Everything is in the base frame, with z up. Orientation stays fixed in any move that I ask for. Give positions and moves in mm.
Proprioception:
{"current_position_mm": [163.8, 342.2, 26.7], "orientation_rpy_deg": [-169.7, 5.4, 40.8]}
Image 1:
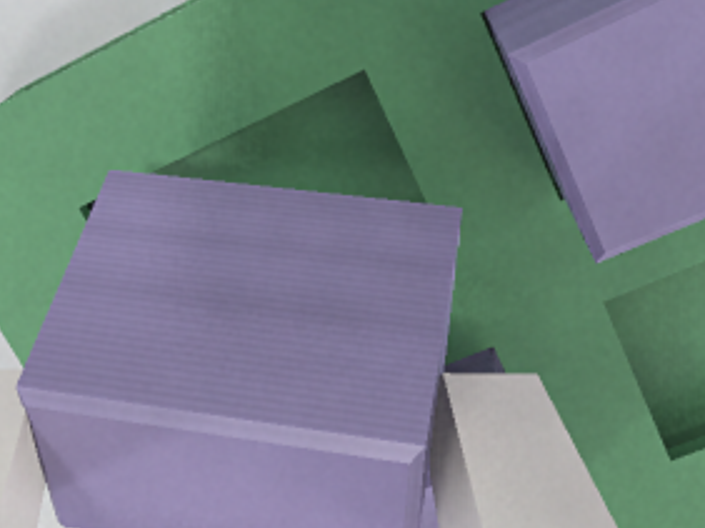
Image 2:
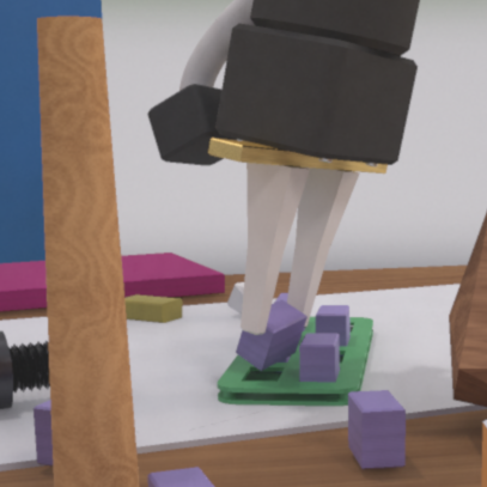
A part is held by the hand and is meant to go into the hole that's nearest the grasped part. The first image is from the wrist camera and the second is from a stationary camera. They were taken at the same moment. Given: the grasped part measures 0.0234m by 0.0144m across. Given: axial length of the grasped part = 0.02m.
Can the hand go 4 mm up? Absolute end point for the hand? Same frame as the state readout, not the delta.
[163.8, 342.2, 30.7]
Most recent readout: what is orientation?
[-169.7, 5.4, 40.8]
